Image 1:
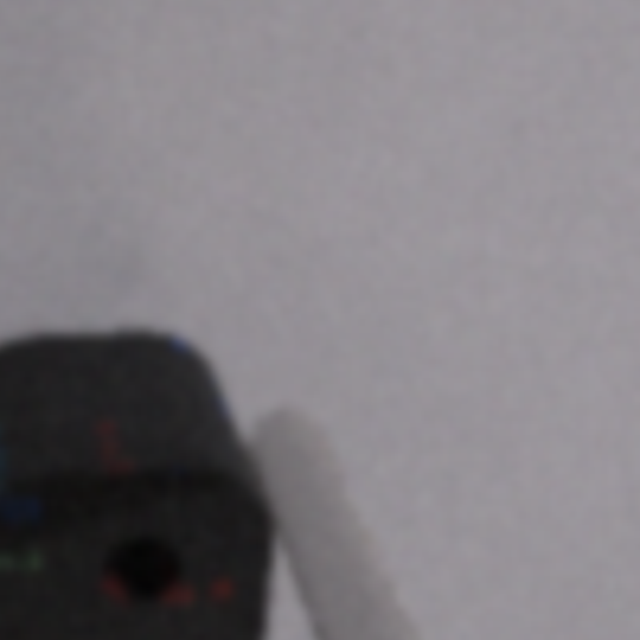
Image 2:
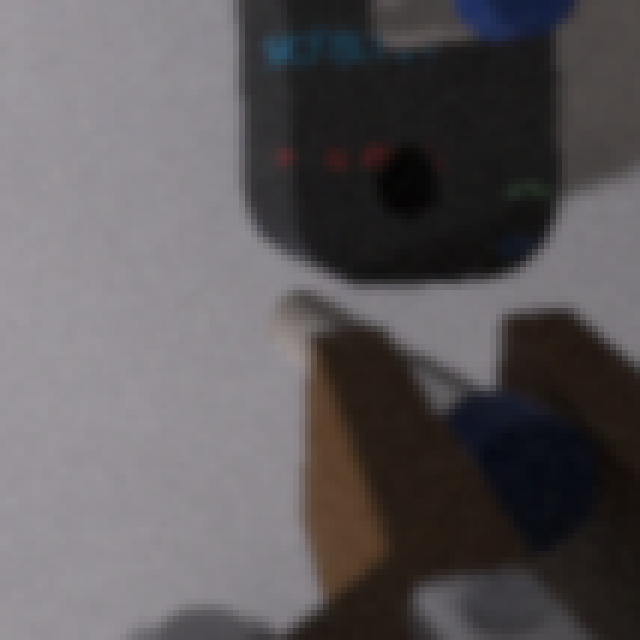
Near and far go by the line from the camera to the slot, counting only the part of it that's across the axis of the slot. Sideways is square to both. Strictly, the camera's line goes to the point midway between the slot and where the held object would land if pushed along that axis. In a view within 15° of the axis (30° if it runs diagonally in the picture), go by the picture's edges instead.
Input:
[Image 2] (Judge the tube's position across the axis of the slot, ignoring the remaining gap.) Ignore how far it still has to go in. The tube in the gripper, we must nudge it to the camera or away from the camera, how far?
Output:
Away from the camera, 7 mm.

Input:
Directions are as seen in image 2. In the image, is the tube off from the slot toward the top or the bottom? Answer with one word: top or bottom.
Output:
bottom

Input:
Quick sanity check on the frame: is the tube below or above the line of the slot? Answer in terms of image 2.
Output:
Below
